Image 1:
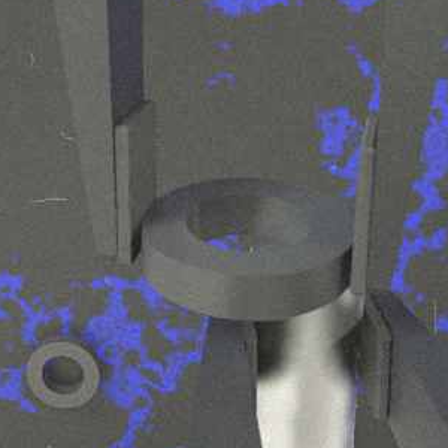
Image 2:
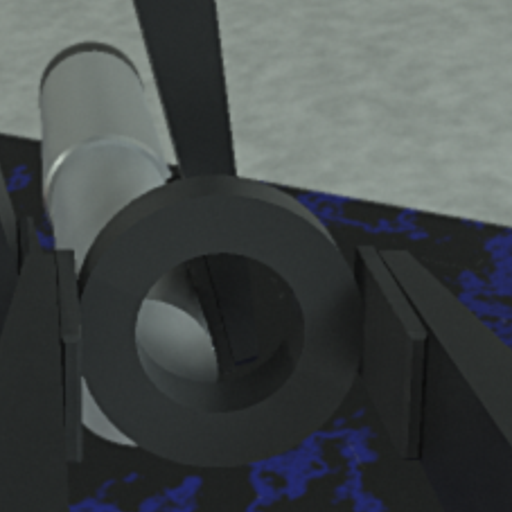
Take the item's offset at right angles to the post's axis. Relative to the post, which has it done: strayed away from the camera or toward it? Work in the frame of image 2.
toward

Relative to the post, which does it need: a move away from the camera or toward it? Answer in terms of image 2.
away

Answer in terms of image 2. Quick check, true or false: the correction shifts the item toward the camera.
False

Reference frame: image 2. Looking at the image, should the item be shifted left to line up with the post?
Yes

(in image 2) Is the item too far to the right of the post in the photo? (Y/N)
Y
